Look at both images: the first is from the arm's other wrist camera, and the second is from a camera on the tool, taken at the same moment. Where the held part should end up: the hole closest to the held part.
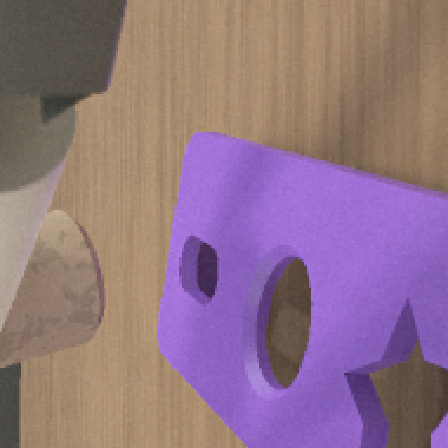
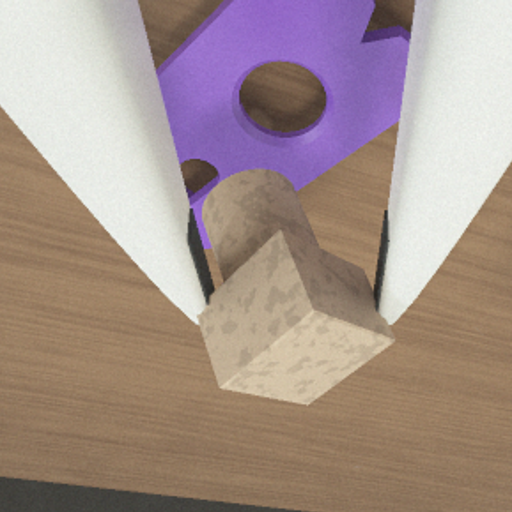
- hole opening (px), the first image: (274, 323)
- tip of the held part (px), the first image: (79, 274)
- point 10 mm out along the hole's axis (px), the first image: (223, 322)
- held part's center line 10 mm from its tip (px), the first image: (30, 288)
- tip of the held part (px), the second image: (247, 201)
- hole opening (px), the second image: (283, 106)
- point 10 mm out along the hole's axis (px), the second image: (282, 131)
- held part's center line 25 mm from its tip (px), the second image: (276, 277)
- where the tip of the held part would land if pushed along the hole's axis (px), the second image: (253, 100)
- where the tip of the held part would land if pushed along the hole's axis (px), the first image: (271, 281)

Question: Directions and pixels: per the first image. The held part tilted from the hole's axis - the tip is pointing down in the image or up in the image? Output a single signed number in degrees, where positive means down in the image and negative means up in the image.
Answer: -17

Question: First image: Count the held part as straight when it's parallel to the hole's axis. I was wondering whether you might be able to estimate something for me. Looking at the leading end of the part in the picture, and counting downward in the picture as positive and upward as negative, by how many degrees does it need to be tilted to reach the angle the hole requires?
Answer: +17°

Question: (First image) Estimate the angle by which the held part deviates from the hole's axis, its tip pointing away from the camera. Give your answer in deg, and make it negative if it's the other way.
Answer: 10

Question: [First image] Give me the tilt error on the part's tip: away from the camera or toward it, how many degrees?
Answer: Away from the camera, 10°

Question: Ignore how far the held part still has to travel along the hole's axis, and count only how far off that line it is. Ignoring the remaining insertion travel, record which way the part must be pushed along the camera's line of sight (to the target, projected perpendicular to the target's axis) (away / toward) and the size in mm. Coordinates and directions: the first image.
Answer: Toward, 2.9 mm
